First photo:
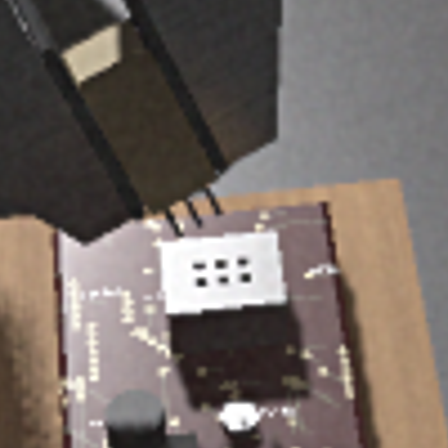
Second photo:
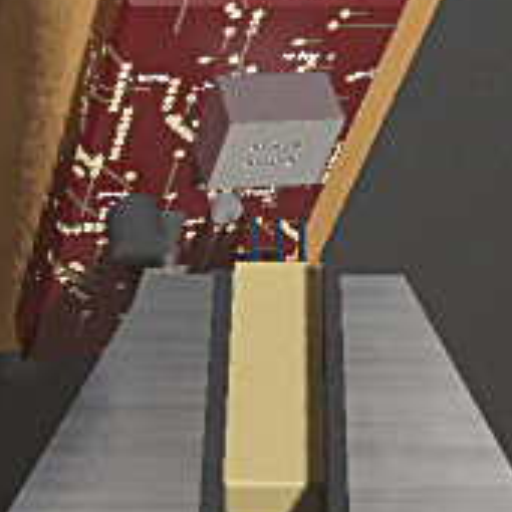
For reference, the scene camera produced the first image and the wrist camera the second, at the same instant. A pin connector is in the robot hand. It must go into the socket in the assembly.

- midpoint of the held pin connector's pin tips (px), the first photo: (196, 217)
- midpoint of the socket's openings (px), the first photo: (222, 271)
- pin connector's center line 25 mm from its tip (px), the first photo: (115, 72)
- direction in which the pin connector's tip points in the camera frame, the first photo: [0.31, 0.73, 0.61]
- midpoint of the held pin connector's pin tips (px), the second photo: (278, 229)
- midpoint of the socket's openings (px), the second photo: (275, 154)
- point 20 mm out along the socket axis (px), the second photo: (331, 312)
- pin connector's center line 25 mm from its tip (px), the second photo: (274, 462)
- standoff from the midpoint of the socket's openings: 0.010 m
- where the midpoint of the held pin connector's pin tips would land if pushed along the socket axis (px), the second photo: (254, 157)
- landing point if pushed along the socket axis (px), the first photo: (200, 276)
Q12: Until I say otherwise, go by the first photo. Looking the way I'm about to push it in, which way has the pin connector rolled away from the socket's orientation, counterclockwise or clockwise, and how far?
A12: Counterclockwise, 15°.
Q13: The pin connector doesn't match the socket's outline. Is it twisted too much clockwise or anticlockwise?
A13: anticlockwise
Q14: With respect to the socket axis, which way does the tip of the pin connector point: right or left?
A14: right
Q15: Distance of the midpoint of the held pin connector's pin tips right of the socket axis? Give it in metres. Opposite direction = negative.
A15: -0.003
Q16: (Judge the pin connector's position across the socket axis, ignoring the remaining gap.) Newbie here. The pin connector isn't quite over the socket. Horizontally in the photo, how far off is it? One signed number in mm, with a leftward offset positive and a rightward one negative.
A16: +3 mm
